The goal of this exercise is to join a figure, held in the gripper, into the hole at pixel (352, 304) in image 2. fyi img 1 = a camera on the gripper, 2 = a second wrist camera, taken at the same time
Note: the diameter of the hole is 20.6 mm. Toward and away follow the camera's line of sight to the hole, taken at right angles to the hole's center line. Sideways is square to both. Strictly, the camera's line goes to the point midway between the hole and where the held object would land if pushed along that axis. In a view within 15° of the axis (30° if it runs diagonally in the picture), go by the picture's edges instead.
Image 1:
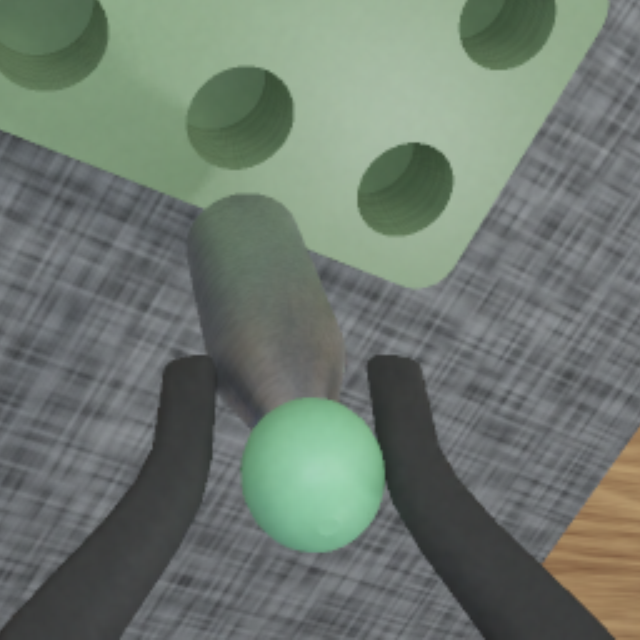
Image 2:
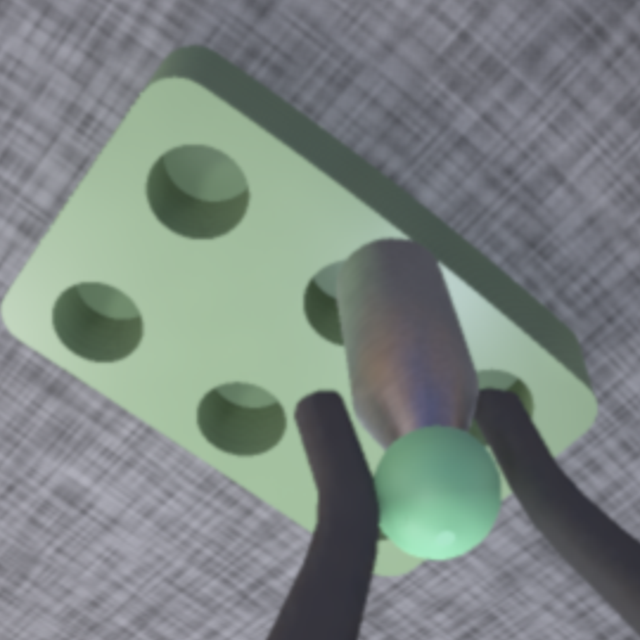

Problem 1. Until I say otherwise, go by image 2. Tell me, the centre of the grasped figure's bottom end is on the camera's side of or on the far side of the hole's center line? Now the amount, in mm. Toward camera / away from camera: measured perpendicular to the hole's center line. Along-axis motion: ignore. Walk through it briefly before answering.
Image 2: leading end at (389, 285), hole at (352, 304)
Image 1: leading end at (242, 243), hole at (241, 118)
Let g be the gap along the axis, d the offset away from image 2's camera, and s the offset to the right in image 2
s ≈ 7.1 mm
In image 2 it looks -3.7 mm out along the axis: 0.49 g + 0.87 d - 0.03 s = -3.7
In image 1 it looks 17.8 mm out along the axis: 0.46 g - 0.83 d - 0.32 s = 17.8
Solving: g = 18.1 mm, d = -14.2 mm
Final answer: Camera's side, 14.2 mm

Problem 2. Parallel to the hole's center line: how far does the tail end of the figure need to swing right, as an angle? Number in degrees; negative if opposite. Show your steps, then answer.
Leading end at (389, 285)
50 mm back along its center line: (431, 463)
If it were straight, that would be at (391, 460)
The difference has a component of 39.5 px right
At about 7.1 px/mm, that's 39.5 / 7.1 = 5.6 mm
Its tail end leans asin(5.6 / 50) = 6° that way, so its leading end points left
Final answer: -6

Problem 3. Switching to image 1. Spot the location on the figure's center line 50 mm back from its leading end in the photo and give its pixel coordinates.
(302, 440)

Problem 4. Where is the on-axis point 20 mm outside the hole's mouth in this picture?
(272, 164)

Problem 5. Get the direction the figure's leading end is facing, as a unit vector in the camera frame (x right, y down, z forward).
[-0.16, -0.34, 0.93]

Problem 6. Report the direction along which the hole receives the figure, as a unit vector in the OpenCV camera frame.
[-0.27, -0.32, 0.91]

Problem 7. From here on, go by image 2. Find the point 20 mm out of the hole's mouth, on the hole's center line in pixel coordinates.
(350, 357)

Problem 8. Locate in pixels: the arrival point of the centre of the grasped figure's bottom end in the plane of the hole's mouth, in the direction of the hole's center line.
(388, 241)

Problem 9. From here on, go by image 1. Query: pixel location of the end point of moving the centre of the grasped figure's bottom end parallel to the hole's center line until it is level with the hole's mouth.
(217, 196)

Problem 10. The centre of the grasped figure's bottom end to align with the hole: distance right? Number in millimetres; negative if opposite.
11.2

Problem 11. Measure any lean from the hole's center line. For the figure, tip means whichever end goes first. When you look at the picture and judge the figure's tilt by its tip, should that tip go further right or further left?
The tip should go further left.
